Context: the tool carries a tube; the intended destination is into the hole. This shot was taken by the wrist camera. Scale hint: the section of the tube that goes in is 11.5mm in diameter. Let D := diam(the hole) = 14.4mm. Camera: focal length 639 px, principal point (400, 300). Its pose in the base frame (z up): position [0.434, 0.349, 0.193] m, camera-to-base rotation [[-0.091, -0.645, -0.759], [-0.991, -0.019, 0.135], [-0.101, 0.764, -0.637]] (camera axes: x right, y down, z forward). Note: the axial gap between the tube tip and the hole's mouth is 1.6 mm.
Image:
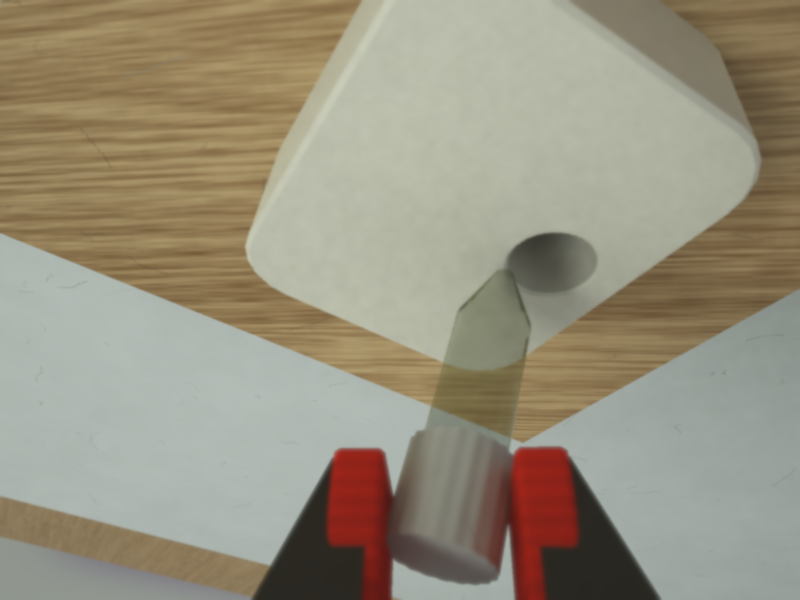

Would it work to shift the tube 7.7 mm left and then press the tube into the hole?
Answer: Not yet. That move goes the wrong way. Swing the tube's tail end 9 degrees right, pivoting on its tip. Shift the tube 7.7 mm right. Then push it straight in.

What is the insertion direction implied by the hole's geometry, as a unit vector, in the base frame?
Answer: [0.00, 0.00, -1.00]

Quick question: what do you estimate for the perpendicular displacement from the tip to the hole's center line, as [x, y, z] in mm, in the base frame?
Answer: [0.4, -7.6, 0.0]

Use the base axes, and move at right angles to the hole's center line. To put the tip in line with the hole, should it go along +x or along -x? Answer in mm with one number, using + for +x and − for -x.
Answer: 0.4

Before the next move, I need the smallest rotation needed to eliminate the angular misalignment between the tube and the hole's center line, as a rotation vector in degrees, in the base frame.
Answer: [10, -1, 0]
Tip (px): (504, 274)
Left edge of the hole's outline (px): (507, 268)
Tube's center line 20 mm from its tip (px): (481, 374)
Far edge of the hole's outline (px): (551, 295)
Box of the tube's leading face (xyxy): [495, 268, 513, 281]
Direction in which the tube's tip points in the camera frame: [0.27, -0.74, 0.62]
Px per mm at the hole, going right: 6.3
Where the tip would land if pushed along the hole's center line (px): (504, 267)
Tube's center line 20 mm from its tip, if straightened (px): (504, 377)
